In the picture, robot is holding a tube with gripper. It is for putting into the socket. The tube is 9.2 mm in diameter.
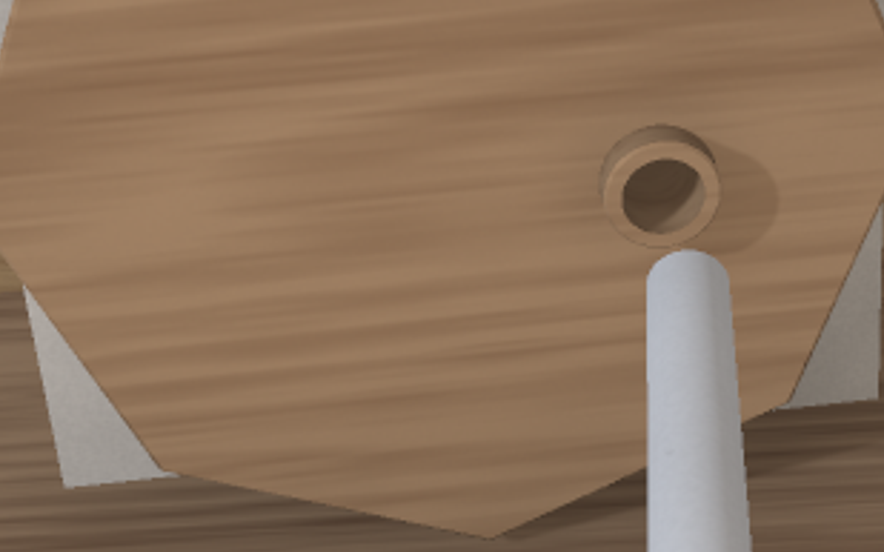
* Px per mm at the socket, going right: 8.4
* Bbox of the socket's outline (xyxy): [621, 158, 705, 233]
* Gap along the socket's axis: 16.7 mm
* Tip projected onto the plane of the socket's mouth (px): [665, 213]

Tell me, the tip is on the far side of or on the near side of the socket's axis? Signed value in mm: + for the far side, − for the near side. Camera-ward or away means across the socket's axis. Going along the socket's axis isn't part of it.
2.3
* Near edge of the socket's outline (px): [652, 161]

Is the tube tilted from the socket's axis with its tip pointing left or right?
Right
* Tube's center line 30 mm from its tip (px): [695, 459]
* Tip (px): [687, 285]
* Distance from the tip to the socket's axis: 2.3 mm
